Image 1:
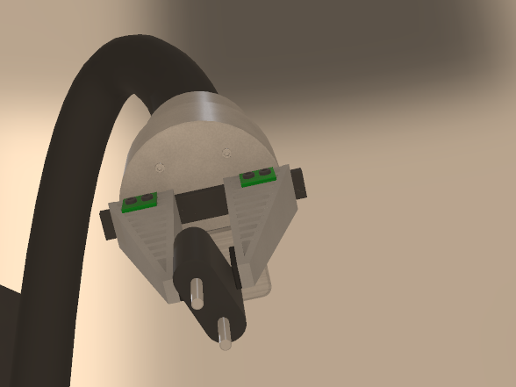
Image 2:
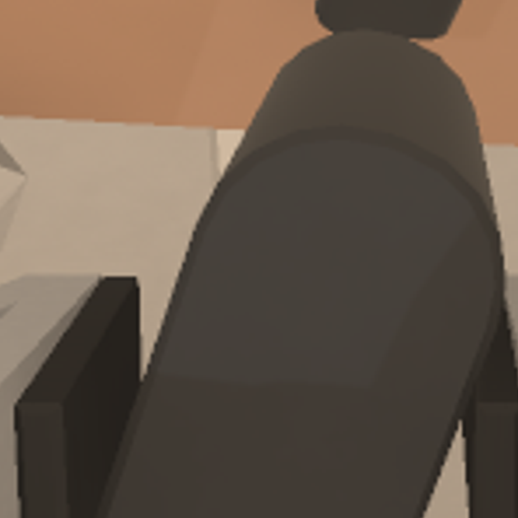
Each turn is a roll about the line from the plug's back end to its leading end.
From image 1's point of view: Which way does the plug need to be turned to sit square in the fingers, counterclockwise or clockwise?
Clockwise
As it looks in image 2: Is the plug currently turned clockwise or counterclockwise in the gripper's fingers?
Clockwise
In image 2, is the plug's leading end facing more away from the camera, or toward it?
Away
